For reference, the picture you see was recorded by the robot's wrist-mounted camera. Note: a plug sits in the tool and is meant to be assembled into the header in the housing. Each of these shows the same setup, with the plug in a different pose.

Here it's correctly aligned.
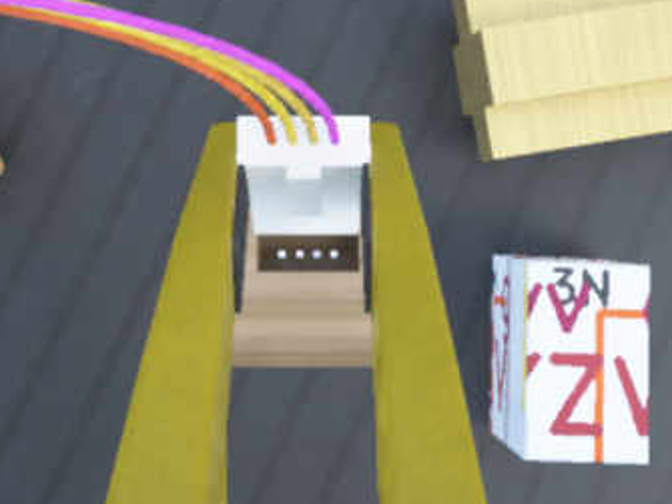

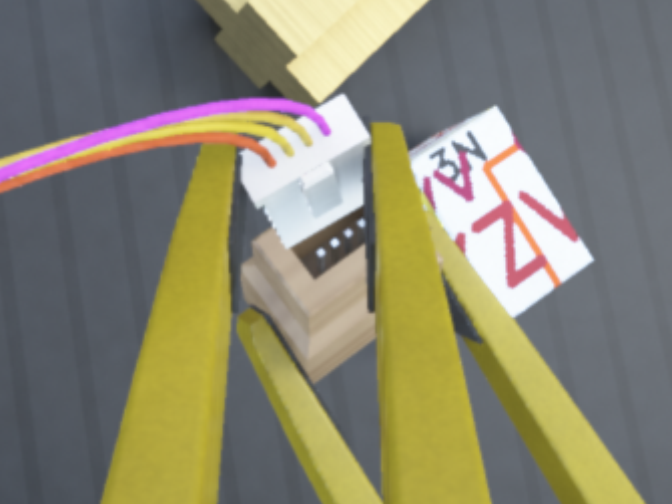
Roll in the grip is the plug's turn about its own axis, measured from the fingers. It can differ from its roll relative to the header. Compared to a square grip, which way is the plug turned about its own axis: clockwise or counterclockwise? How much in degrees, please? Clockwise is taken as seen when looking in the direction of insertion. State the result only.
29 degrees counterclockwise

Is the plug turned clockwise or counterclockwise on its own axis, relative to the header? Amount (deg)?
7 degrees clockwise

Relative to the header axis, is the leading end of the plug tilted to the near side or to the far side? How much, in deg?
5 degrees to the far side

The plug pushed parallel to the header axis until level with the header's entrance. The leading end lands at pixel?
(321,247)

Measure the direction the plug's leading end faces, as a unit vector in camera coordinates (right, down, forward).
[0.11, 0.40, 0.91]

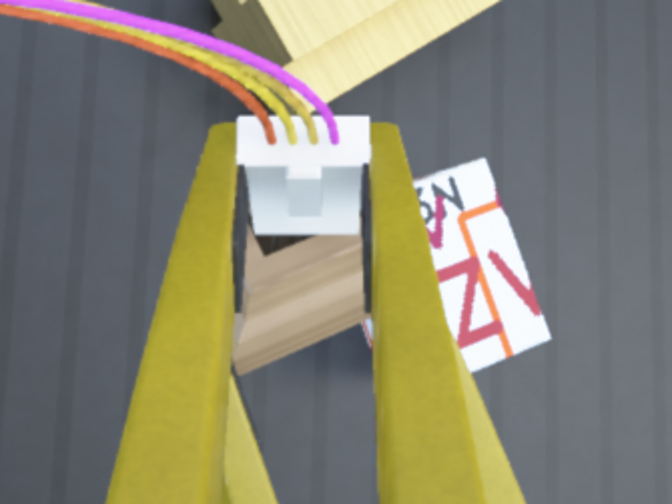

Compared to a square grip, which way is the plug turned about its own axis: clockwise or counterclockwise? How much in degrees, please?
0 degrees

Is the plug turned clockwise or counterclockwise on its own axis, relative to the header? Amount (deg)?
25 degrees clockwise

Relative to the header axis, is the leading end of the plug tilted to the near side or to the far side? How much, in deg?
4 degrees to the far side

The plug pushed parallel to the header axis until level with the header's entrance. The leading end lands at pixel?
(306,217)

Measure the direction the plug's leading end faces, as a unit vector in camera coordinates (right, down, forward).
[0.01, 0.48, 0.88]

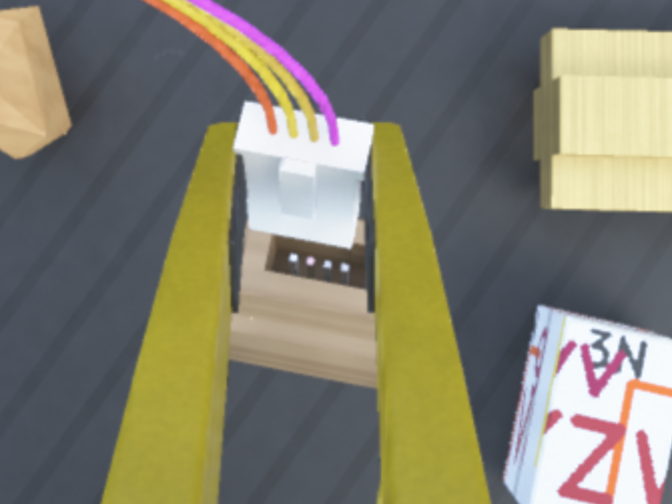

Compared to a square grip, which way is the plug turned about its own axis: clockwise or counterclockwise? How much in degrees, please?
11 degrees clockwise

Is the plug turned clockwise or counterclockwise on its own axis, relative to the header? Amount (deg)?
0 degrees

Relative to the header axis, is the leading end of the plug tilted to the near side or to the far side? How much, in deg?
2 degrees to the near side

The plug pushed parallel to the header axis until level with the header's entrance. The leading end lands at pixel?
(305,255)

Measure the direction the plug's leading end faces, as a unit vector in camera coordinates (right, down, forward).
[0.00, 0.52, 0.85]

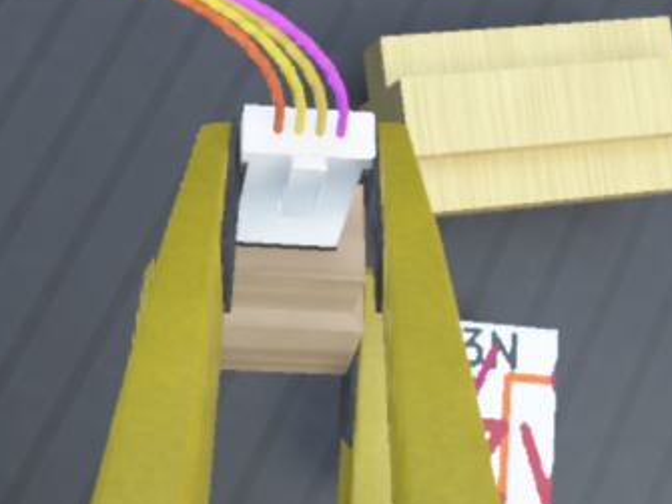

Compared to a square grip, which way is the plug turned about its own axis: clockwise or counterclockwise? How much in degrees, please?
0 degrees

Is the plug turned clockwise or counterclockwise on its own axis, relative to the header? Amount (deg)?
0 degrees

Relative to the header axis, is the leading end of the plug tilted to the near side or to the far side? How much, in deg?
0 degrees

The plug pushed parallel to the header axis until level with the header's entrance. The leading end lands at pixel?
(282,228)

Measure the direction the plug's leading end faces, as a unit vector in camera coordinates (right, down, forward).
[-0.13, 0.57, 0.81]

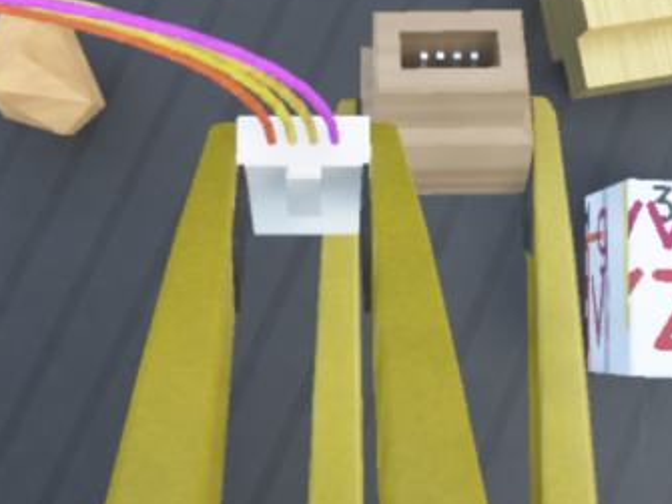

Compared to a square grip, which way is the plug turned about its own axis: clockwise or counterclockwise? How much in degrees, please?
0 degrees

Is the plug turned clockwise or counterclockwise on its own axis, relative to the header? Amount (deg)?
0 degrees

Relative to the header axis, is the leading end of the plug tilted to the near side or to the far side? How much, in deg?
5 degrees to the far side

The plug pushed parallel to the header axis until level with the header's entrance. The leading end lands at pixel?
(308,232)

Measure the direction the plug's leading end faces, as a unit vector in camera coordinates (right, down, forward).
[0.01, 0.48, 0.88]
